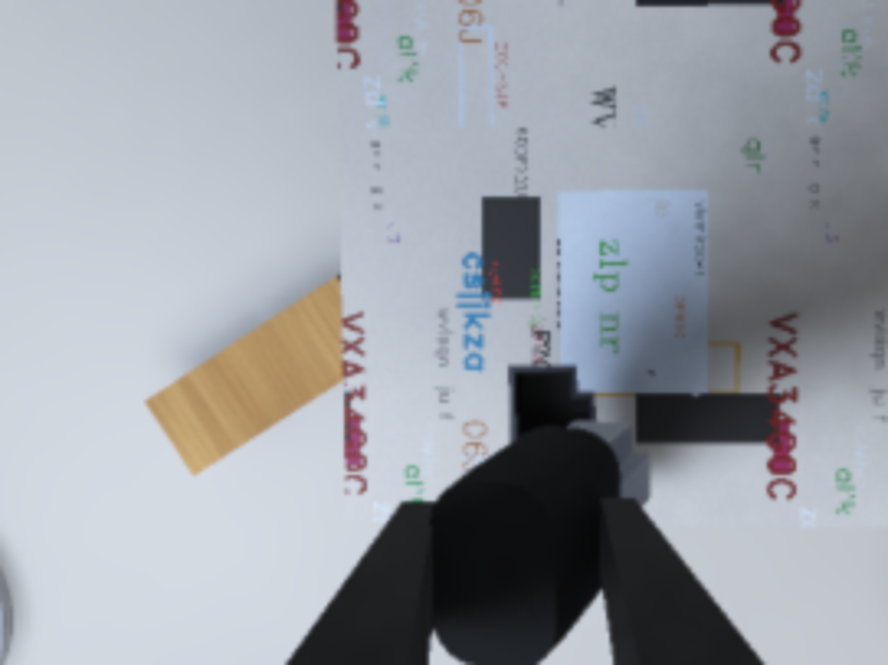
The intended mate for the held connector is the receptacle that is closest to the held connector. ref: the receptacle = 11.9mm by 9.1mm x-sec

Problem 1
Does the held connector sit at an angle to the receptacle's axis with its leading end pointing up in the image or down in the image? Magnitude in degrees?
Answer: 1 degree down
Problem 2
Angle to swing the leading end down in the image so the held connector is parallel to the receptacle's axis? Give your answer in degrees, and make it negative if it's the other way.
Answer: -1
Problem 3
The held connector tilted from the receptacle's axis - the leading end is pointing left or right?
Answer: Right
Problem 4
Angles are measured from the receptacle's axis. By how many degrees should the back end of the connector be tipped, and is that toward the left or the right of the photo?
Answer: 16°, toward the right.
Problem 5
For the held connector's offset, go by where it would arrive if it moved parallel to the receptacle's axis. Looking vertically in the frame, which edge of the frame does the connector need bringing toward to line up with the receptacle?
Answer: The top edge
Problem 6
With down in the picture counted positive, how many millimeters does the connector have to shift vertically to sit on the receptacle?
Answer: -4 mm
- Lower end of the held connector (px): [604, 471]
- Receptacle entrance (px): [543, 419]
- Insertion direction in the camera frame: [0.06, -0.08, 1.00]
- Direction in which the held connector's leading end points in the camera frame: [0.33, -0.06, 0.94]
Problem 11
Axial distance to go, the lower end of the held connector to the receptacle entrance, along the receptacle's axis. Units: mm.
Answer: Unclear when looking along the axis: roughly 6 to 21 mm. A look from the side would settle it.
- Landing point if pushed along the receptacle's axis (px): [604, 451]
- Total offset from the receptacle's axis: 8 mm
